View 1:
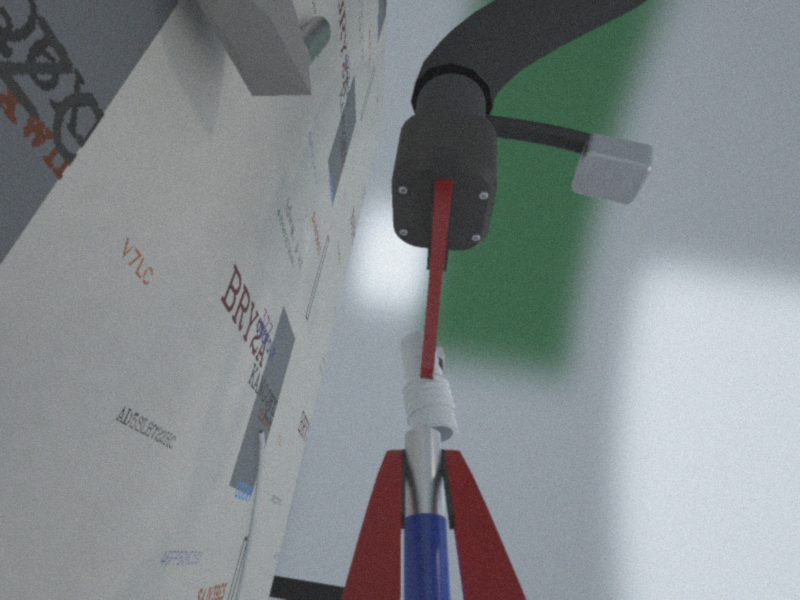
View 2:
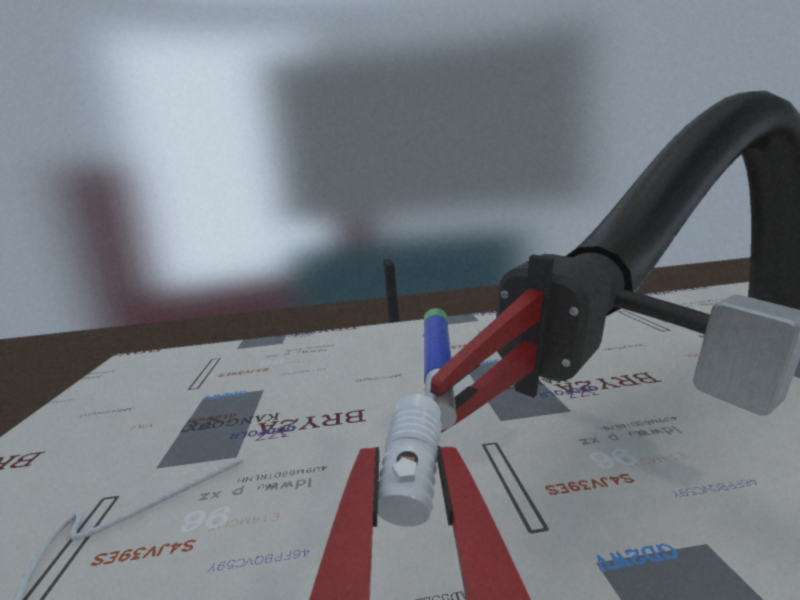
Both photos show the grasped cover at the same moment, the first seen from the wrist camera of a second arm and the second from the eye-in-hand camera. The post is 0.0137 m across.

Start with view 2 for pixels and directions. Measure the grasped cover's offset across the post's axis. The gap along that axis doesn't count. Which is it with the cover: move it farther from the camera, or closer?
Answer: Move it farther from the camera, 6.0 mm.

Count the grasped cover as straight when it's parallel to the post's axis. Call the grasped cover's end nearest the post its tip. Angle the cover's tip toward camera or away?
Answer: away

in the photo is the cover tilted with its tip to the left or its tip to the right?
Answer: right

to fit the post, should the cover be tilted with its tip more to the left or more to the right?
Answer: left

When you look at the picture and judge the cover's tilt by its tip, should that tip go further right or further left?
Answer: The tip should go further left.

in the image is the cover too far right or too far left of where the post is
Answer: too far left

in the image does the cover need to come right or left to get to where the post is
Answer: right
